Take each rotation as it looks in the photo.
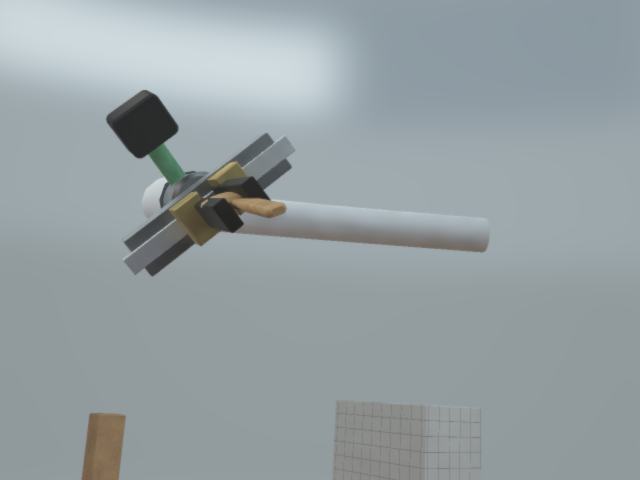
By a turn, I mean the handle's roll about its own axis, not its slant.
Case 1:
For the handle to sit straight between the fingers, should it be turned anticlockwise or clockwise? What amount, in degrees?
anticlockwise, 20°
